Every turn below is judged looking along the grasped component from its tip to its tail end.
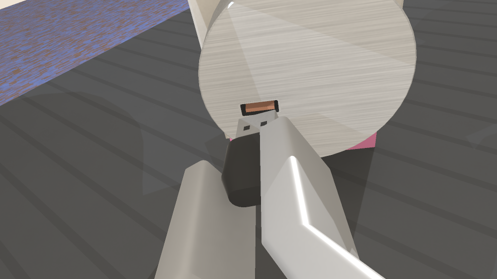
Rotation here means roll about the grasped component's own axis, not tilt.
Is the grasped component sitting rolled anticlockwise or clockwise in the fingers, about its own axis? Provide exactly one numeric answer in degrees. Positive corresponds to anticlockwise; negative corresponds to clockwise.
14.9
